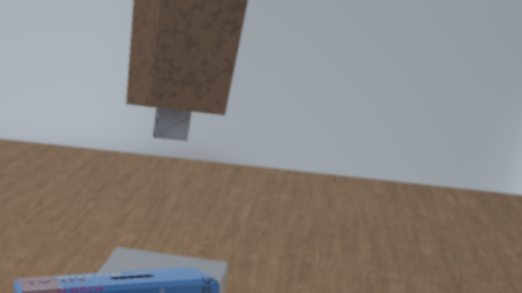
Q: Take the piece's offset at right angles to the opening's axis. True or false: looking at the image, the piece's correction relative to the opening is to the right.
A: False
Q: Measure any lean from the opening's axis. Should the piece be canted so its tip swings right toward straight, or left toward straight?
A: Right
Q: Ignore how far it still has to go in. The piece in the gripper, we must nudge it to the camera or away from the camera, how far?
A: To the camera, 7.5 mm.
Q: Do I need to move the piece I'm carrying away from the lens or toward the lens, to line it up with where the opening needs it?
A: I need to move it toward the lens.
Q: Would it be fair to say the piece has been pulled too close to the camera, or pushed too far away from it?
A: pushed
